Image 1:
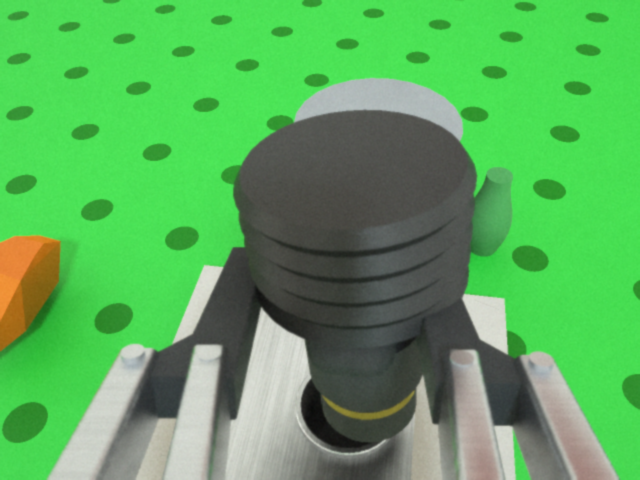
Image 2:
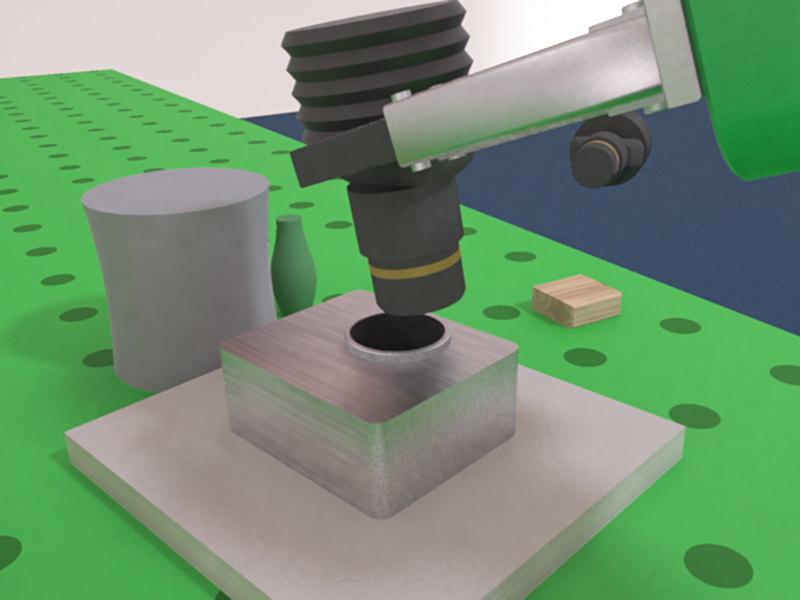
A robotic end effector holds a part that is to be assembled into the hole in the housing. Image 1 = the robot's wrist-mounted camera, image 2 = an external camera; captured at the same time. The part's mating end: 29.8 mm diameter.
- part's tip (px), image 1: (369, 402)
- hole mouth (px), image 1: (347, 403)
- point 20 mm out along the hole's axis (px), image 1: (347, 371)
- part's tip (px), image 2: (421, 297)
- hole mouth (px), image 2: (397, 330)
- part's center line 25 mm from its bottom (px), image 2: (408, 225)
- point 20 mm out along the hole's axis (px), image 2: (395, 273)
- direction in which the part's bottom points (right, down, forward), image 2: [0.17, 0.92, 0.36]
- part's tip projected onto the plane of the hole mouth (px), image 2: (422, 326)
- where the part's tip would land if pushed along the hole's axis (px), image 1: (368, 418)
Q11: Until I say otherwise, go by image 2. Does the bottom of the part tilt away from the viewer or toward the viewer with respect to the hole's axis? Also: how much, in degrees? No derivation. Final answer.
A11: 1.2° toward
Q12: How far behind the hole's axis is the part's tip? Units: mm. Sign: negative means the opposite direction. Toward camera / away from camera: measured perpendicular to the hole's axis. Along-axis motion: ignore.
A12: 2.3
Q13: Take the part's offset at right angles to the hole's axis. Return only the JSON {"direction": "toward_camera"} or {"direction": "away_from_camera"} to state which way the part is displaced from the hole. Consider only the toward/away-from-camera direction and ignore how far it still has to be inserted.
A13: {"direction": "away_from_camera"}
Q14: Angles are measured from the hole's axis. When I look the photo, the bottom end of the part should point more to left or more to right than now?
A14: left
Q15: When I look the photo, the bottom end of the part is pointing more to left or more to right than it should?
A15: right
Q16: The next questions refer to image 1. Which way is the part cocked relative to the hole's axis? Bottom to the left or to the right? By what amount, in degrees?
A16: 4.4° right
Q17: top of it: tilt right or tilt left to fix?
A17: right
